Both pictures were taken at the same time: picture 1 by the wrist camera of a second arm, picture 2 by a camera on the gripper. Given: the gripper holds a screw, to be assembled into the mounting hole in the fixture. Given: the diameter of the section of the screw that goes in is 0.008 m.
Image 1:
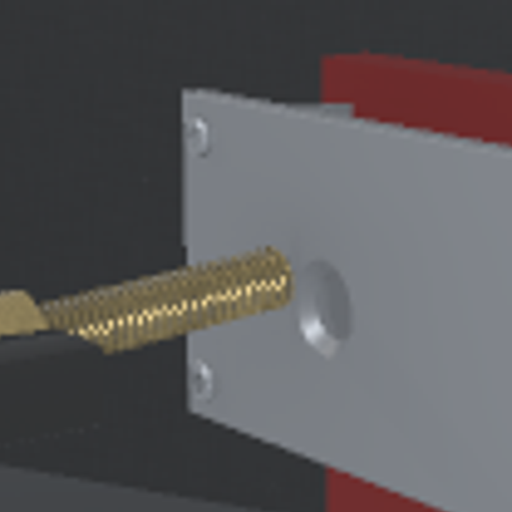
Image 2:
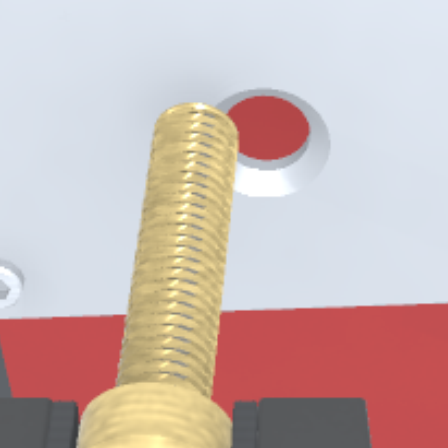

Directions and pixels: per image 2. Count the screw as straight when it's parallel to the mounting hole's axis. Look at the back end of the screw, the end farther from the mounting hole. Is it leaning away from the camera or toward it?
Away
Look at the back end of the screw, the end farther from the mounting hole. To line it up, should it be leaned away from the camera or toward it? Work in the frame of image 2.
Toward it
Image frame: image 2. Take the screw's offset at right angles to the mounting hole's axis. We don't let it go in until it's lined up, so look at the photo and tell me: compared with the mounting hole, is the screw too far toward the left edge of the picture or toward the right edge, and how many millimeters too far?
Toward the left edge, 6.3 mm
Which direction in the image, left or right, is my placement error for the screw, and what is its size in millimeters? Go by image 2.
Left, 6.3 mm
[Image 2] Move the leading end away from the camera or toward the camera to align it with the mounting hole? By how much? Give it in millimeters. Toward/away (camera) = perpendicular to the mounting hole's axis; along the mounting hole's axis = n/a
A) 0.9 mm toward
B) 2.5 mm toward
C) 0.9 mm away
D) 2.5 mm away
D
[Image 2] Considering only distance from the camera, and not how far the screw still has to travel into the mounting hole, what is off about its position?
It is too close to the camera
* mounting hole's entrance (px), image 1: (323, 307)
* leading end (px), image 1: (278, 276)
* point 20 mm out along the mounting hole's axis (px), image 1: (187, 328)
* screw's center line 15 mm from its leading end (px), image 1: (175, 302)
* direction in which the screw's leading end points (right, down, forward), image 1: [0.87, -0.17, 0.46]
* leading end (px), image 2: (196, 133)
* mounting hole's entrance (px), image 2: (265, 144)
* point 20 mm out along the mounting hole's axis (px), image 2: (258, 282)
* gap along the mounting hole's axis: 2.7 mm
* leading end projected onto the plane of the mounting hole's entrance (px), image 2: (198, 116)
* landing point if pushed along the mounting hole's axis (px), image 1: (296, 273)
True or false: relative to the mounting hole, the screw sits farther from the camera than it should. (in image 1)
True
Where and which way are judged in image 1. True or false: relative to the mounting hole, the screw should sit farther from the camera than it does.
False
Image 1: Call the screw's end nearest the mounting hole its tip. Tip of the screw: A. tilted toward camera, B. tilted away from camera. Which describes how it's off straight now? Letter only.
A
